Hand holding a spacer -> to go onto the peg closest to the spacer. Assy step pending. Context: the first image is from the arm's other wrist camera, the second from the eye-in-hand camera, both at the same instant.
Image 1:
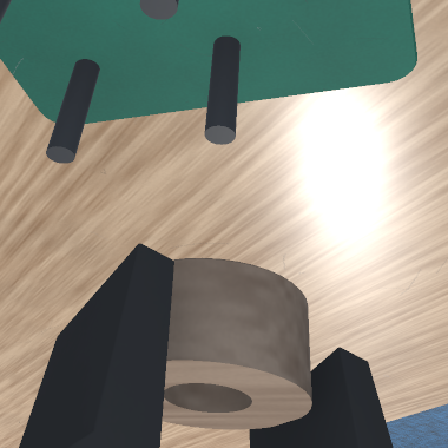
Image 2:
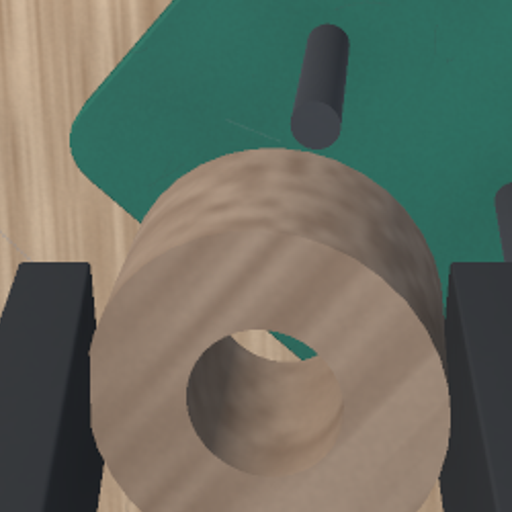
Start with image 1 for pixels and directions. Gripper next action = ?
It's lined up and straight, so push it straight on.
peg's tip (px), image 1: [220, 135]
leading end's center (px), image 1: [214, 301]
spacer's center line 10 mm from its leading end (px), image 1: [209, 369]
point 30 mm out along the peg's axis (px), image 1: [208, 282]
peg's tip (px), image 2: [315, 125]
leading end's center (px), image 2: [282, 298]
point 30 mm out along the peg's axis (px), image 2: [292, 269]
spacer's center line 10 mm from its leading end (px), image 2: [269, 371]
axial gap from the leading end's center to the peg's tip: 33 mm
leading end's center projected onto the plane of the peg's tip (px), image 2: [309, 132]
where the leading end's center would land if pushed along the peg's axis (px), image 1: [225, 134]
